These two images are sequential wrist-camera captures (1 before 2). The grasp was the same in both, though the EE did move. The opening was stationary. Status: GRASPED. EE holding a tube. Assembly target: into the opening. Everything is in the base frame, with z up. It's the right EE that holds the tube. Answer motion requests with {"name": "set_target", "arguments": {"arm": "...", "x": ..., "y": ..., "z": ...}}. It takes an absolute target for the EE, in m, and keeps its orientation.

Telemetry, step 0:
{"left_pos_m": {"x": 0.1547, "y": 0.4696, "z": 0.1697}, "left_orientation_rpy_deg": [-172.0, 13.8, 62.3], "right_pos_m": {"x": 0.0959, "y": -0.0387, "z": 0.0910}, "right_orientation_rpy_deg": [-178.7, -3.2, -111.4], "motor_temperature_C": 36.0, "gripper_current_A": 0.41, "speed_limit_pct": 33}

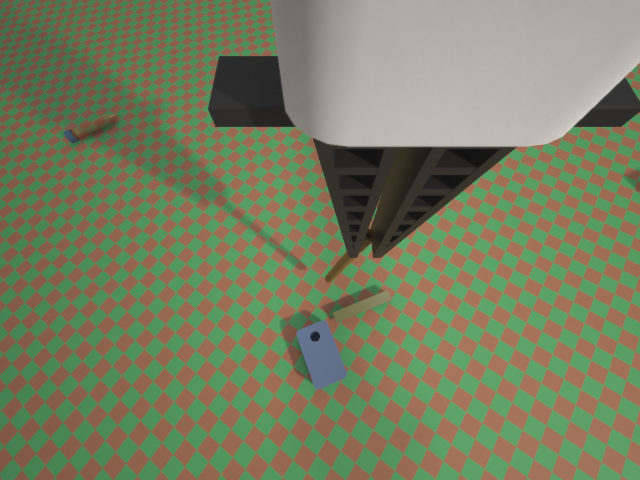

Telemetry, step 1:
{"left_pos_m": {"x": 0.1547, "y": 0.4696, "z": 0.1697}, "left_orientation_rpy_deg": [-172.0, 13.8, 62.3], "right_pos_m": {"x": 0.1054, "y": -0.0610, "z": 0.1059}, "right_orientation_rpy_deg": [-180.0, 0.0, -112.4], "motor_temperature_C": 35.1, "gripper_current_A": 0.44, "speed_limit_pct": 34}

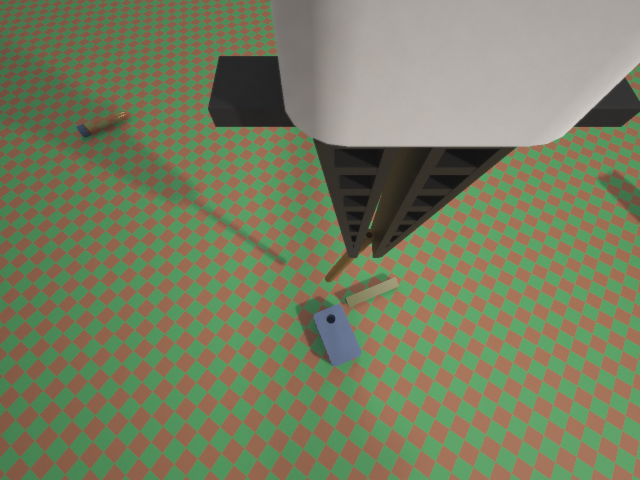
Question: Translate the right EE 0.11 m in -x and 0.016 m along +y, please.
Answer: {"name": "set_target", "arguments": {"arm": "right", "x": -0.0046, "y": -0.0450, "z": 0.1059}}
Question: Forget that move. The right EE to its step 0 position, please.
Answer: {"name": "set_target", "arguments": {"arm": "right", "x": 0.0959, "y": -0.0387, "z": 0.0910}}
